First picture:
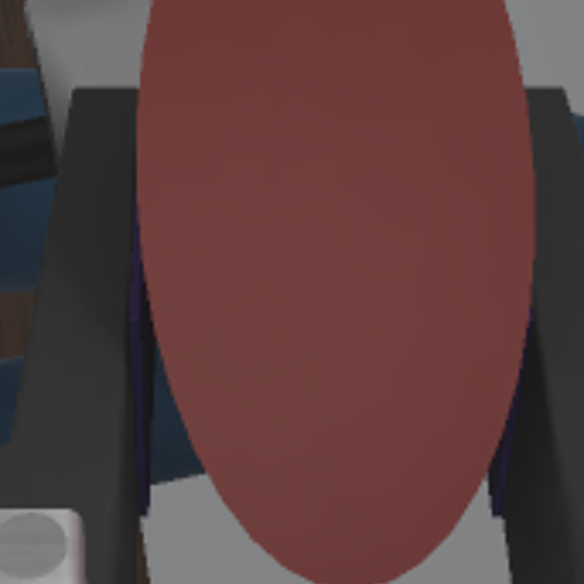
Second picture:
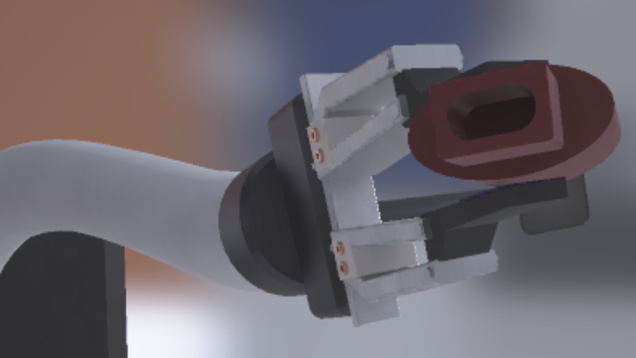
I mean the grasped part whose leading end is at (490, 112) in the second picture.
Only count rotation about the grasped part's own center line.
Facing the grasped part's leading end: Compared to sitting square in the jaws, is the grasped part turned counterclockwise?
No
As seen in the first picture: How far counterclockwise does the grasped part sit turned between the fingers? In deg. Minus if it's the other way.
3
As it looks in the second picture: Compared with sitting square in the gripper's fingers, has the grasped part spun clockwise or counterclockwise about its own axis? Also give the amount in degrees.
Clockwise, 3 degrees
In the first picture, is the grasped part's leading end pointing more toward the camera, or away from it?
Away
